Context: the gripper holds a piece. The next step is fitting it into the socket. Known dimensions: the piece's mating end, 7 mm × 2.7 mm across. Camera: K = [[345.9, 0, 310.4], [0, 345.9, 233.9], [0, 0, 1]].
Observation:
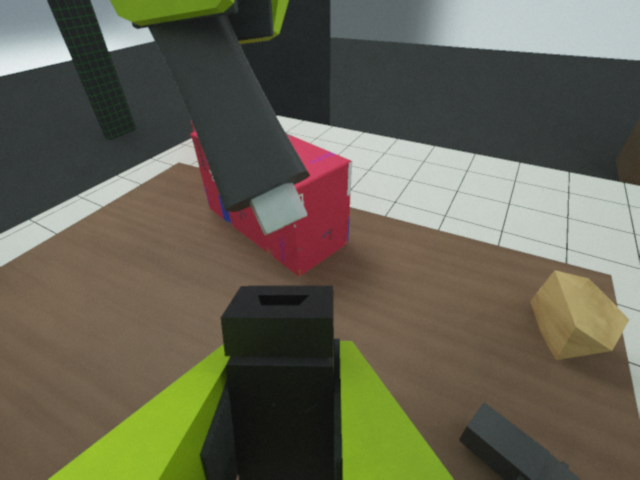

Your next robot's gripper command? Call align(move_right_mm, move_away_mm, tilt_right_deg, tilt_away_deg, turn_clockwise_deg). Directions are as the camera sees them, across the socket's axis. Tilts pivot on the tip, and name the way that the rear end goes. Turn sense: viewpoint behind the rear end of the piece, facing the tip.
align(-1.1, 0.8, 22, -17, 3)
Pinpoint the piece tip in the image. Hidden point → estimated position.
(284, 225)
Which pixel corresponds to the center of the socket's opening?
(281, 300)
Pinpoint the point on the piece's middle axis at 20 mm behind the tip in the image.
(224, 97)
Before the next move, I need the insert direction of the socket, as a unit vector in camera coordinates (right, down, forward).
[0.03, 0.96, 0.26]
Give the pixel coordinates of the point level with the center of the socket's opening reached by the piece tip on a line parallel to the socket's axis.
(289, 301)
